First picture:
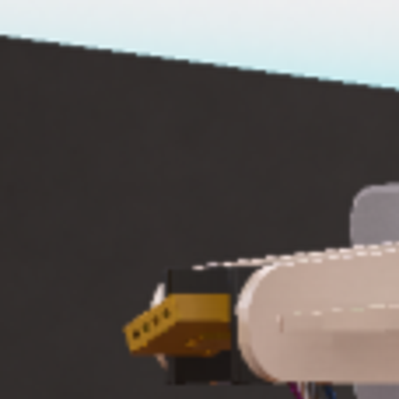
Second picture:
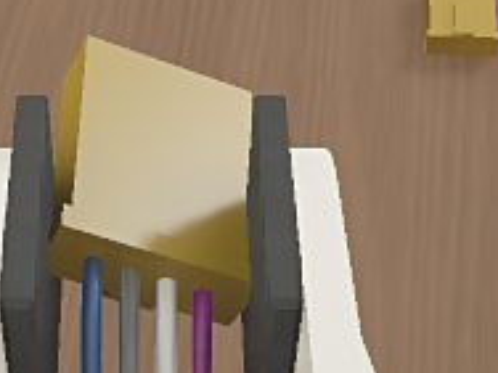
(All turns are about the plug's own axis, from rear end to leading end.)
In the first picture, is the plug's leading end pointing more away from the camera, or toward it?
Toward
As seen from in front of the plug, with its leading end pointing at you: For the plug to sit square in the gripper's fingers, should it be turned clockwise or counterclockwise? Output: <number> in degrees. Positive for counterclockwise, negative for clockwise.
-24.0
